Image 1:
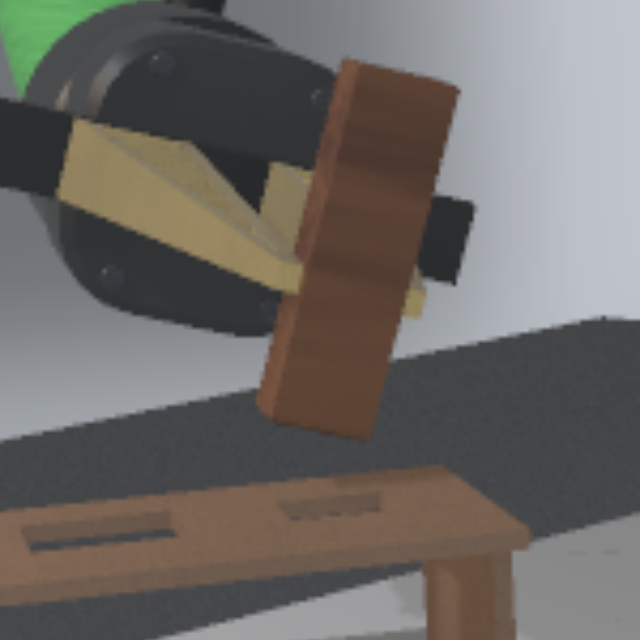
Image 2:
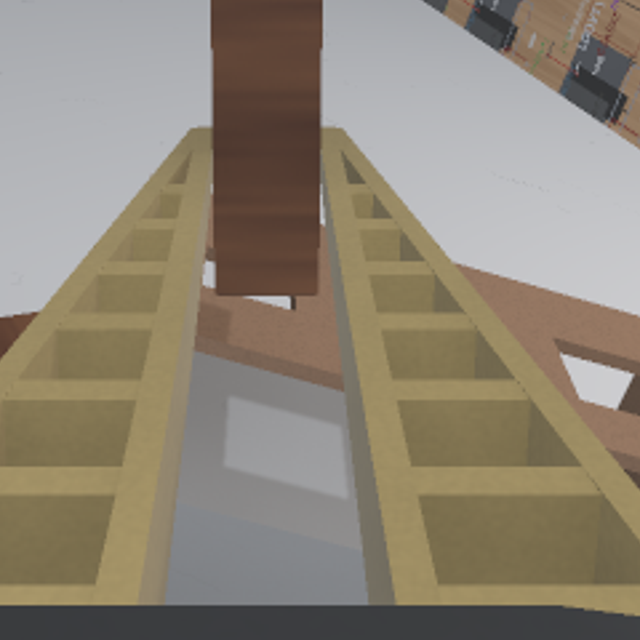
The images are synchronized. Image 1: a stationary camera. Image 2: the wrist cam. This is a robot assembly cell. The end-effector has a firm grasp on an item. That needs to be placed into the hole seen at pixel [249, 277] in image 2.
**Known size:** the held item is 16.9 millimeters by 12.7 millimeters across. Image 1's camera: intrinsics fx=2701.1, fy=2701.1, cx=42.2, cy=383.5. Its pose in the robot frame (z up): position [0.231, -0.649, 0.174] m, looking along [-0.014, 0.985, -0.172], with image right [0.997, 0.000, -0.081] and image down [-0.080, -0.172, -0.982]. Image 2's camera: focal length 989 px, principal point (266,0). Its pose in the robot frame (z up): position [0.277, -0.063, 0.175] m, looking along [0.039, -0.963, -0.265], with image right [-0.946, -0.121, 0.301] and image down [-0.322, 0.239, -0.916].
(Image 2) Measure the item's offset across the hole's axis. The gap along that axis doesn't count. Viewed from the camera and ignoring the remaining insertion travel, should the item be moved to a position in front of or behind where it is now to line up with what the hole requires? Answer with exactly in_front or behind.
behind
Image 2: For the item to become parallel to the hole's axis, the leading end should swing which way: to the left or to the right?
Left
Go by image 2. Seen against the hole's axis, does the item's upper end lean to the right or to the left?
Left
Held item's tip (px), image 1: (311,424)
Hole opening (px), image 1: (337,505)
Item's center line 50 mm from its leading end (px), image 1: (386,127)
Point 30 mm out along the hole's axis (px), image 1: (325,319)
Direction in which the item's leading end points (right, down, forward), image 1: [-0.23, 0.96, 0.18]
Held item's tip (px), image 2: (266,277)
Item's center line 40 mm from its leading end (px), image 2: (266,50)
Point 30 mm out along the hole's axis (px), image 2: (299,136)
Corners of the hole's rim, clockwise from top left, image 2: (206,246), (294,270), (295,311), (202,284)
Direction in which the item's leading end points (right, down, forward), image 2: [0.00, 0.97, 0.23]
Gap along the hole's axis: 10.4 mm
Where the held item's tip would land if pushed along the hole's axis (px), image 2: (248,328)
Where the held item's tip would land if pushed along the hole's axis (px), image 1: (315,485)
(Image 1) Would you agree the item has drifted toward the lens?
No
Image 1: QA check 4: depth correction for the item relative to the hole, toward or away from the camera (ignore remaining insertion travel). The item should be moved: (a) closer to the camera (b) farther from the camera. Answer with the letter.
a
